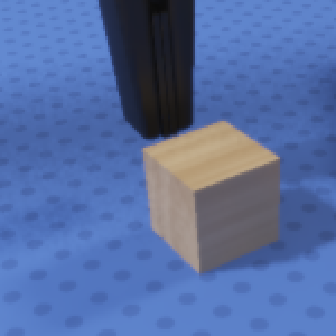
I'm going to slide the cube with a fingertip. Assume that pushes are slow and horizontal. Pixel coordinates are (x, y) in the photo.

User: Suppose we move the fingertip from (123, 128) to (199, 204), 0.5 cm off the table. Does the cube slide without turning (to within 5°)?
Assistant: Yes
